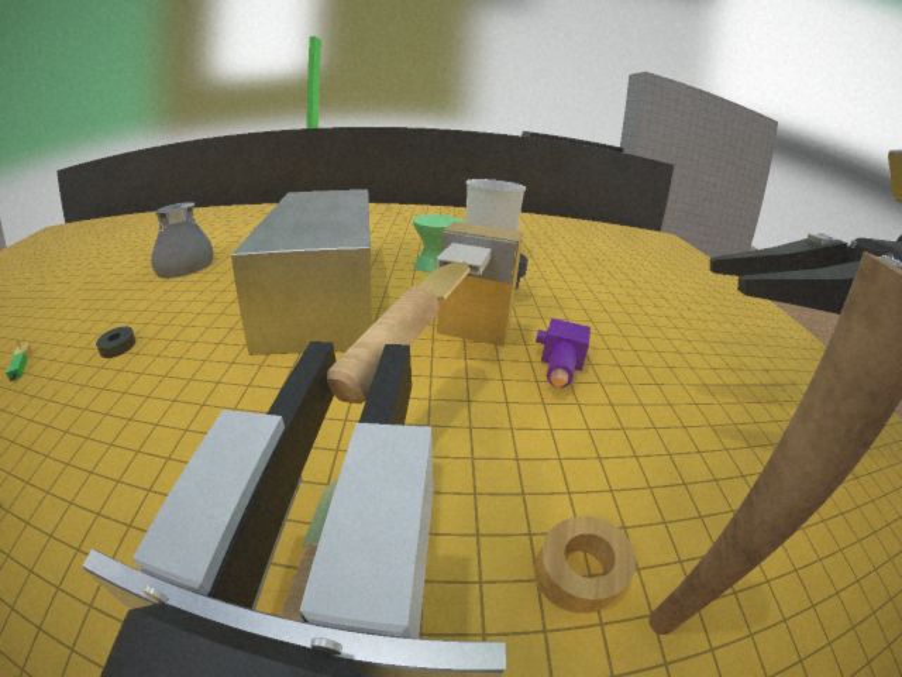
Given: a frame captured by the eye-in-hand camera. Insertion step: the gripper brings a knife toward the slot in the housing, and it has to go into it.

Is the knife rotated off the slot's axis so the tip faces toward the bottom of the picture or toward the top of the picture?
up

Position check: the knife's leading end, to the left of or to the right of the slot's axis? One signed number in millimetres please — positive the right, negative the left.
2.0

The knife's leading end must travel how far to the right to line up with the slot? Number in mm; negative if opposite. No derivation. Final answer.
-2.0

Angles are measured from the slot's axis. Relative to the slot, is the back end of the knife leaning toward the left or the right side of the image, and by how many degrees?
Toward the left side, 9 degrees

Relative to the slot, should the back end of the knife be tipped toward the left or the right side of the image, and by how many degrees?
Toward the right side, 9 degrees

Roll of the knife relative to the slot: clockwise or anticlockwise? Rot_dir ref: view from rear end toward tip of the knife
anticlockwise

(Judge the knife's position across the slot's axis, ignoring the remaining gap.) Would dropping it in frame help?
Yes

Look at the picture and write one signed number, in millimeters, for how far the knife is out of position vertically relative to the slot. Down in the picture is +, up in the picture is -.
-4.4 mm

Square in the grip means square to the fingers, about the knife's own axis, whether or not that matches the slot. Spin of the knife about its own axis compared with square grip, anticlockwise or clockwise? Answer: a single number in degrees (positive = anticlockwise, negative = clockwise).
17

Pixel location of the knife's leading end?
(458, 263)

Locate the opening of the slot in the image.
(458, 266)

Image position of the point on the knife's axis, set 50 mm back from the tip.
(408, 316)

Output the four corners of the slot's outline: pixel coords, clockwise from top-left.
(439, 260), (478, 266), (477, 272), (438, 266)

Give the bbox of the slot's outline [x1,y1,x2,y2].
[438, 260, 478, 272]

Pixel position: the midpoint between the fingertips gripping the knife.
(362, 362)

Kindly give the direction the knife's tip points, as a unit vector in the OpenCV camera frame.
[0.42, -0.57, 0.71]

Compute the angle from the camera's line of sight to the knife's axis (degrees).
36°

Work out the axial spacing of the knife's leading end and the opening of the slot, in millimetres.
7.2 mm

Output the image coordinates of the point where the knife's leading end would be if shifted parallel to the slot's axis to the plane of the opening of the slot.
(462, 258)
